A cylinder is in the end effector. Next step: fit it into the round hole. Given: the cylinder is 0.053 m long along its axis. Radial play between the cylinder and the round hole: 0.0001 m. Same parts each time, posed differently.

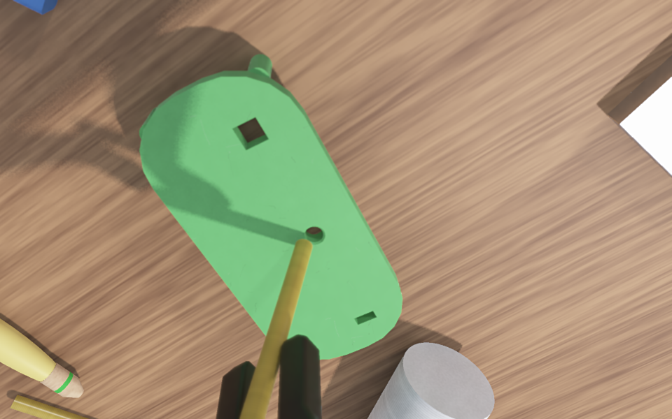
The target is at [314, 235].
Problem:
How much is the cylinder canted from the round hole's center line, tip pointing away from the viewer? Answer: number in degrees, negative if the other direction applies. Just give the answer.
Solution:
-7
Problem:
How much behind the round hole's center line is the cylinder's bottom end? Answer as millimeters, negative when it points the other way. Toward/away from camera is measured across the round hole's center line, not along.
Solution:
2
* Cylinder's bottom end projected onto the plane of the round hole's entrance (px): [303, 241]
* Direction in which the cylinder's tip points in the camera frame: [0.15, -0.60, 0.78]

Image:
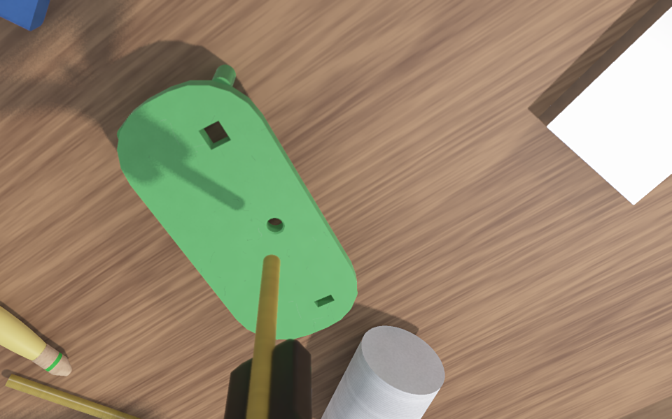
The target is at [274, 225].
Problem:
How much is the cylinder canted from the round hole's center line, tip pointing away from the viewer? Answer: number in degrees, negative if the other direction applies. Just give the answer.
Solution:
0
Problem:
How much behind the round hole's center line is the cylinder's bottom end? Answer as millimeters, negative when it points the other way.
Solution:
0
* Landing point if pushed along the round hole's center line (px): [274, 225]
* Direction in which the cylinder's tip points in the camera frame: [-0.05, -0.50, 0.86]

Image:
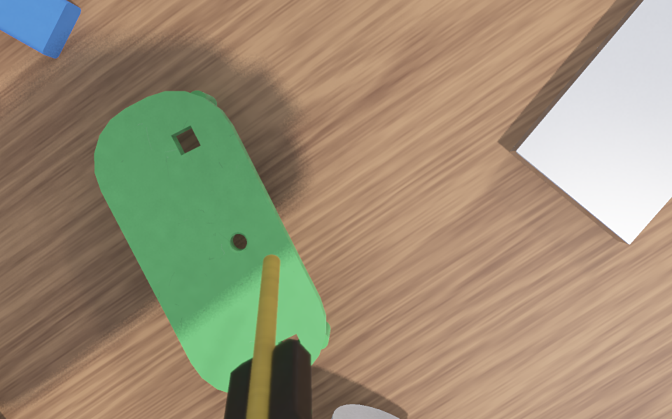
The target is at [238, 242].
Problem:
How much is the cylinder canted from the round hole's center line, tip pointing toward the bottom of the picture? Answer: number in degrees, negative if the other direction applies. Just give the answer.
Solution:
-26
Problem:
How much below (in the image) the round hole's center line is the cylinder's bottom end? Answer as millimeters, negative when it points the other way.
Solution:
3
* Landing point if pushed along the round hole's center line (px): [277, 255]
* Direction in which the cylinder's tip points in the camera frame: [-0.05, -0.50, 0.86]

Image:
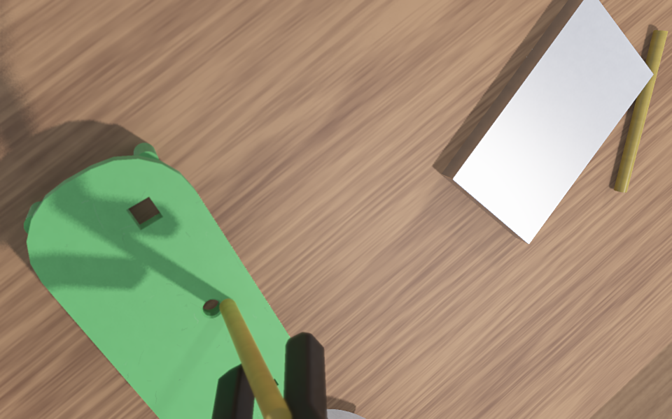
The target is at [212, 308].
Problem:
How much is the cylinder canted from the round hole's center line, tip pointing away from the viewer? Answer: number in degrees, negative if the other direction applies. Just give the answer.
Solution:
7
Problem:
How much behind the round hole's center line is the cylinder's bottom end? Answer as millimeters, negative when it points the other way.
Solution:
1
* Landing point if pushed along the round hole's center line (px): [227, 305]
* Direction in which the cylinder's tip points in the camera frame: [-0.33, -0.17, 0.93]
